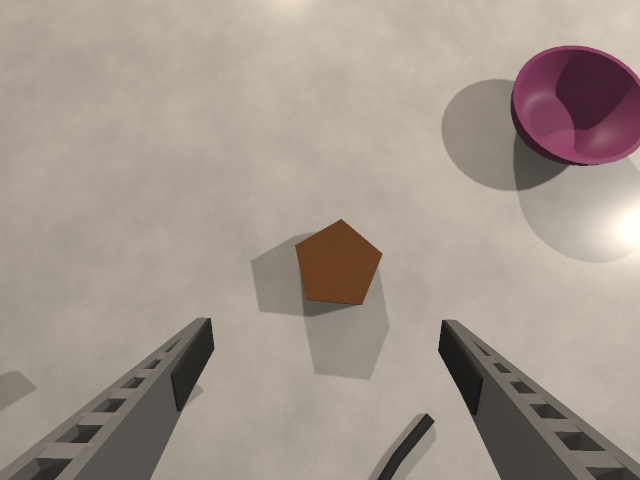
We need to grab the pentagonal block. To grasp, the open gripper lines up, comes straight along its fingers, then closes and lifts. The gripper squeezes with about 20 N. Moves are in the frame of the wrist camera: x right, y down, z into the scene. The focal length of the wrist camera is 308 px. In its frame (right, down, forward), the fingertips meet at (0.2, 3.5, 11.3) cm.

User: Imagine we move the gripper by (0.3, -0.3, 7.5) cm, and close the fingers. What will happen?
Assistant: It's held firmly, and lifts cleanly.

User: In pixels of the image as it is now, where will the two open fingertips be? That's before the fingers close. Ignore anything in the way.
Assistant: (260, 292) and (396, 293)

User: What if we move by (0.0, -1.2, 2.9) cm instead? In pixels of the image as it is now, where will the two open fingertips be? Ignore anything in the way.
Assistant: (234, 288) and (415, 290)

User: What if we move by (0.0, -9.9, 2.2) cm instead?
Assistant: (230, 93) and (419, 92)

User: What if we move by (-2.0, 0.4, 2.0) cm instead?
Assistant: (184, 329) and (375, 331)

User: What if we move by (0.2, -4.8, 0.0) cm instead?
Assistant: (218, 203) and (445, 203)

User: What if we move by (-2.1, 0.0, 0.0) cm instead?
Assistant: (155, 333) and (381, 335)

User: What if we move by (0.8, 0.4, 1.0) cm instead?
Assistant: (242, 337) and (451, 339)

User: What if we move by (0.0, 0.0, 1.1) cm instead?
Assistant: (222, 325) and (428, 326)
